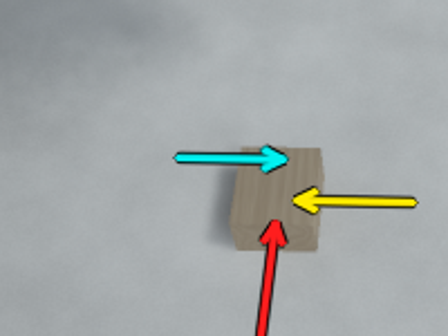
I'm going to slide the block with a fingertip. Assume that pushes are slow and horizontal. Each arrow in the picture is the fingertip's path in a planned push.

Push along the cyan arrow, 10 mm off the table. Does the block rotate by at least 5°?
Yes
